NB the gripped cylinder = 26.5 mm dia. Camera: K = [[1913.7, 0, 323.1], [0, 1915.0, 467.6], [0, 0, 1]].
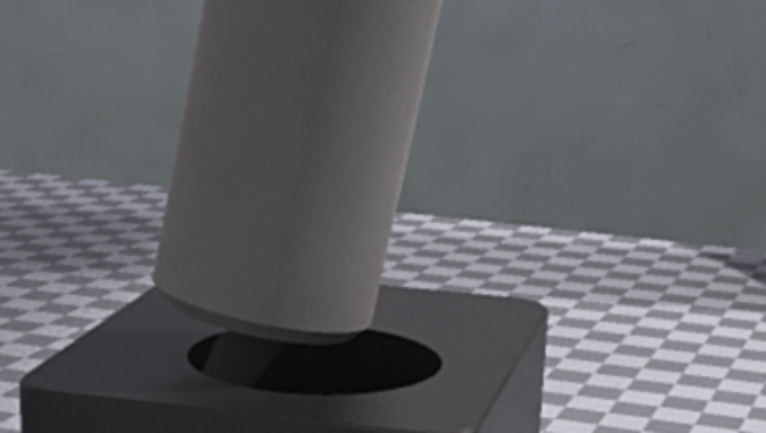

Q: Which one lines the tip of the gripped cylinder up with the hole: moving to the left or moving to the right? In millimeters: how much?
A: Right, 7 mm

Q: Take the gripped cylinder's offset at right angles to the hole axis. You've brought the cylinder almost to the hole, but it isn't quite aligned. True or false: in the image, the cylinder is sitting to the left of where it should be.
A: True

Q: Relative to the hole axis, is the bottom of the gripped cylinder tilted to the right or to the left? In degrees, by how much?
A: Left, 10°

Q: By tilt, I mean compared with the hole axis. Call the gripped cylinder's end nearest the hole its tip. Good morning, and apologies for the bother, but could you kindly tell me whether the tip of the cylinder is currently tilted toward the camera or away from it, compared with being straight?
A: Toward

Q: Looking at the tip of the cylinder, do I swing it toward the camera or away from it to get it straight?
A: Away

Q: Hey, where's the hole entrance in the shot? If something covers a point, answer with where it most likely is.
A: x=314, y=357

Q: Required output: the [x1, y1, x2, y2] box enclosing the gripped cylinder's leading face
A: [166, 289, 350, 344]

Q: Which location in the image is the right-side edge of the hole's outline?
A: x=442, y=360

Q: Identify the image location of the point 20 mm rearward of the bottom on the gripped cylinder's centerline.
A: x=292, y=150

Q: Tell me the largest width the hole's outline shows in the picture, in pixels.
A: 255 px

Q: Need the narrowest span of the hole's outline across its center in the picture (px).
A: 71 px

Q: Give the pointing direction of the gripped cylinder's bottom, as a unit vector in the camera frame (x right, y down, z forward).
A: [-0.20, 0.94, 0.28]

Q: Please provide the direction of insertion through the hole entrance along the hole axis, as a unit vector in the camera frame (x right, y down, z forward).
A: [-0.03, 0.94, 0.33]

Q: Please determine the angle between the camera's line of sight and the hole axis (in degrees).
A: 74°

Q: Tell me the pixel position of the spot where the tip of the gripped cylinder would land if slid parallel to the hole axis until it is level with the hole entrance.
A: x=257, y=359
